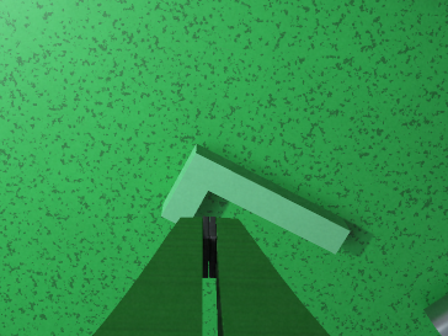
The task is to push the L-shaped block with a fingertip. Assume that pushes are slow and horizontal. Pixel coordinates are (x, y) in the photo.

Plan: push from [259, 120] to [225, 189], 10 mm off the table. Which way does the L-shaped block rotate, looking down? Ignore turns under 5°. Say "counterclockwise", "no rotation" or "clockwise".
counterclockwise
